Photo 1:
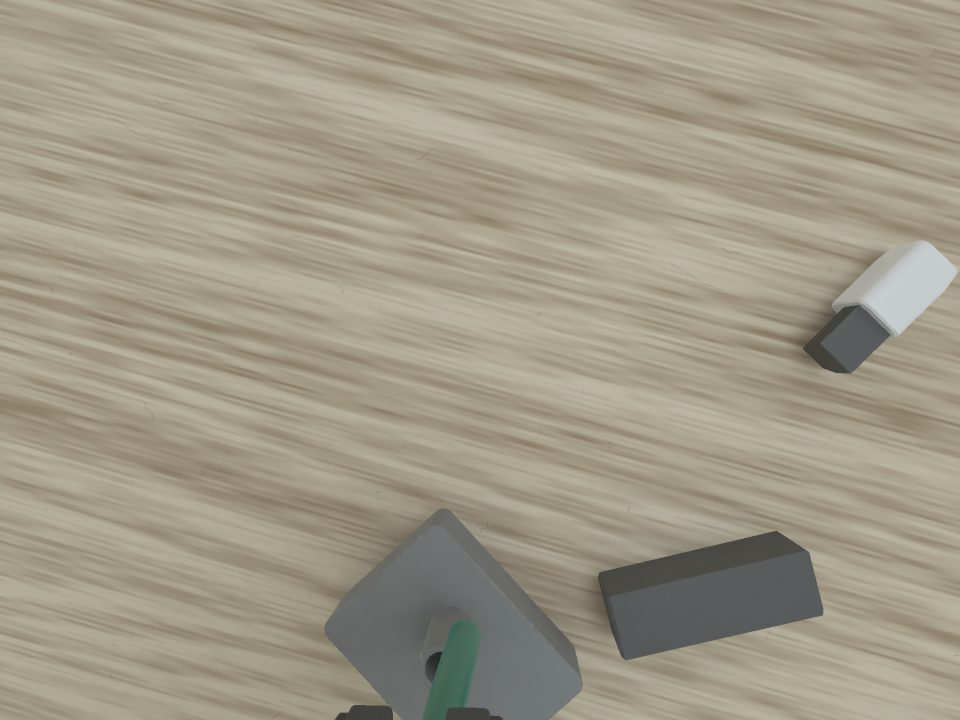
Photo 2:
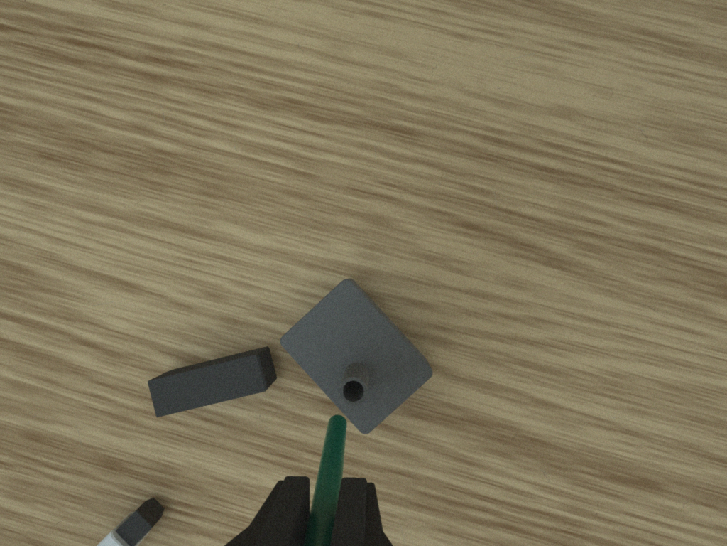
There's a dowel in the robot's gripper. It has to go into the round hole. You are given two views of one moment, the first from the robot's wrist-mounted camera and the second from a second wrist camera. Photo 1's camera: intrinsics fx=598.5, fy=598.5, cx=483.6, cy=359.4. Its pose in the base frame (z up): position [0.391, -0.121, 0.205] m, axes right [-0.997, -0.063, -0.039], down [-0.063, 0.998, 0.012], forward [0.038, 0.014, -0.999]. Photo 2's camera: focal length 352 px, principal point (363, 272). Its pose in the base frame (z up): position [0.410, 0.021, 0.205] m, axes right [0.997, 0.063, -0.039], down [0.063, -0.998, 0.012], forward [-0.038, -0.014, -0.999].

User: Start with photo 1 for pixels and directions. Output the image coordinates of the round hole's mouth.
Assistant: (442, 669)
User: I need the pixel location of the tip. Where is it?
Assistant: (464, 636)
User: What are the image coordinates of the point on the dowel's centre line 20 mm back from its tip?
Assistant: (454, 676)
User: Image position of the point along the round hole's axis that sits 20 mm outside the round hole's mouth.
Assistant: (433, 714)
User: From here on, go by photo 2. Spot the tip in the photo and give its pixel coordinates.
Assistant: (337, 424)
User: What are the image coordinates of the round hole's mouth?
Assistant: (353, 391)
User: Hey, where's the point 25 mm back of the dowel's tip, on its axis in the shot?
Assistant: (332, 455)
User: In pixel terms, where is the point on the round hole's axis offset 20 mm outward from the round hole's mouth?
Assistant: (349, 408)
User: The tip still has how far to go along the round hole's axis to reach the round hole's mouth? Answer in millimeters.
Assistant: 6 mm
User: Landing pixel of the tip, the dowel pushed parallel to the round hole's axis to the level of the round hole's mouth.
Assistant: (339, 417)
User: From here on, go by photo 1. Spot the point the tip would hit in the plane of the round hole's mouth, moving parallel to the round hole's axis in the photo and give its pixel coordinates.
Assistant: (466, 624)
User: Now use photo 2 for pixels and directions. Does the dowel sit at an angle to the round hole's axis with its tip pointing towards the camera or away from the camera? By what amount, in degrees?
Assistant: 0°
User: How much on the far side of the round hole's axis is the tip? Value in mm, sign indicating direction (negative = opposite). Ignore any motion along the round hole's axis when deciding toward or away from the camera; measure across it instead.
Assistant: +13
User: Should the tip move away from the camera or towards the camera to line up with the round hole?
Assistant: towards
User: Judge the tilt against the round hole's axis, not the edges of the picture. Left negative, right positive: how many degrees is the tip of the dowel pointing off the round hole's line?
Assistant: -3°
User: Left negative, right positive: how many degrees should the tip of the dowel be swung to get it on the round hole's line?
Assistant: 3°
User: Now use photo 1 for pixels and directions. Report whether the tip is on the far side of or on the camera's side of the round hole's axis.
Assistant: camera's side
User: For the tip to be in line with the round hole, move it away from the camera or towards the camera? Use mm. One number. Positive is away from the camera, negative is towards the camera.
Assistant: +13
